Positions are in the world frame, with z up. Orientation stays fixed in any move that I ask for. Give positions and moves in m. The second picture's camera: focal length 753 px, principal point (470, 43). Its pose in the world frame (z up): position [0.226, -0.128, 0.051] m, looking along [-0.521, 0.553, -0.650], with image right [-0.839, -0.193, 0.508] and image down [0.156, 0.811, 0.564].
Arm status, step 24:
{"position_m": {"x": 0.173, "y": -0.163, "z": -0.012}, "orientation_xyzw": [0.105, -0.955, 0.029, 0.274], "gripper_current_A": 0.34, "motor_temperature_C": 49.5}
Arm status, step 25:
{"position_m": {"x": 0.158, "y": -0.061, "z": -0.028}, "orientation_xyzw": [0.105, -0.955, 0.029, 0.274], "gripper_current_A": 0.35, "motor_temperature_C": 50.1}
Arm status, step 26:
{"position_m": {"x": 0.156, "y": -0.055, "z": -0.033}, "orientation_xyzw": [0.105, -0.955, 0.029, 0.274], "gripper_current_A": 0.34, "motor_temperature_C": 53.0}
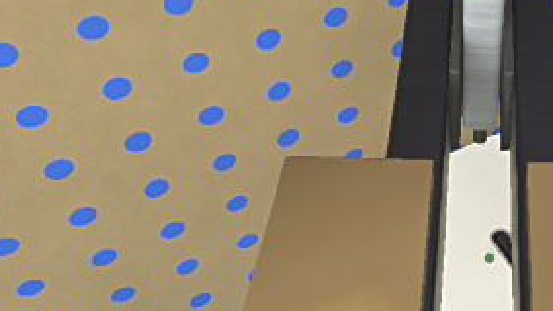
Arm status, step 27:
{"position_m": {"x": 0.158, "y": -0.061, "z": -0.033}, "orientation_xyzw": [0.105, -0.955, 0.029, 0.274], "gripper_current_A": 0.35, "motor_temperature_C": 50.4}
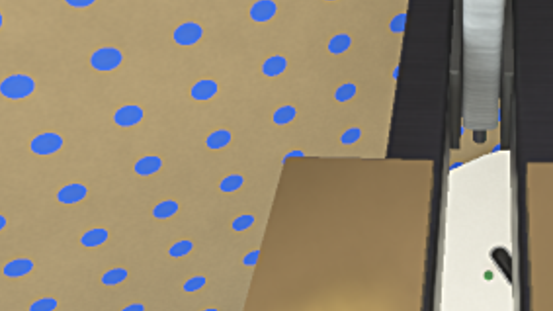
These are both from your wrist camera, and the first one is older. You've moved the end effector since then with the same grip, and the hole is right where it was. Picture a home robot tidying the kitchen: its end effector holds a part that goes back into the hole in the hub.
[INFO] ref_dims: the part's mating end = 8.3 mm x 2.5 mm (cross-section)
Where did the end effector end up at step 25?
{"x": 0.158, "y": -0.061, "z": -0.028}
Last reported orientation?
[0.105, -0.955, 0.029, 0.274]
